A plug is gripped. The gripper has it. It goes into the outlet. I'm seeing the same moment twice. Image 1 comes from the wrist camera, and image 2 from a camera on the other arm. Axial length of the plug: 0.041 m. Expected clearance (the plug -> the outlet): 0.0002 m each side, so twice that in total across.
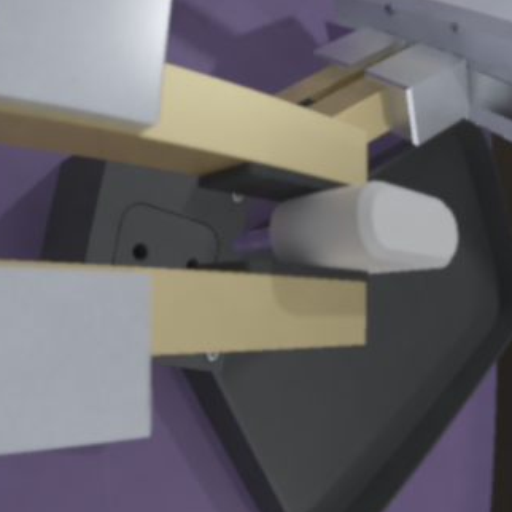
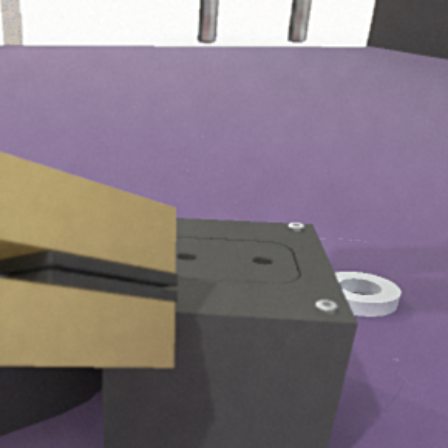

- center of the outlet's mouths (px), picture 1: [167, 259]
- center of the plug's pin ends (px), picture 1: [270, 247]
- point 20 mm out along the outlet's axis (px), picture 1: [205, 255]
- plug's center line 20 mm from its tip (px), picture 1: [335, 237]
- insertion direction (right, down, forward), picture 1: [-0.72, -0.02, 0.69]
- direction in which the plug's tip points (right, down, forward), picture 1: [-0.73, 0.02, 0.69]
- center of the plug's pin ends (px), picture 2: [251, 42]
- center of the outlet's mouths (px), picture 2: [224, 258]
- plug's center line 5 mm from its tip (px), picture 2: [254, 14]
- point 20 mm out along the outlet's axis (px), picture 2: [233, 177]
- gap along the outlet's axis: 48 mm
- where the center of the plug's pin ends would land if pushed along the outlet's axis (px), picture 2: [228, 258]
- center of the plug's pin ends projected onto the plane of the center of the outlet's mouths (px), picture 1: [165, 259]

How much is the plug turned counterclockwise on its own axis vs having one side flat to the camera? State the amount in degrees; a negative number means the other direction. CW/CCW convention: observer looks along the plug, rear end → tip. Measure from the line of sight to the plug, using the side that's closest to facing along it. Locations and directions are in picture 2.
14

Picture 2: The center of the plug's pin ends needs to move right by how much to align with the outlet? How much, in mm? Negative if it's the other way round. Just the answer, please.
-1

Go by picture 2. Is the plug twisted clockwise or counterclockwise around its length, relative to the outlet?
counterclockwise

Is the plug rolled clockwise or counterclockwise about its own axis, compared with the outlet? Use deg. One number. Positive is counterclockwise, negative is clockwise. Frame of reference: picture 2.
10
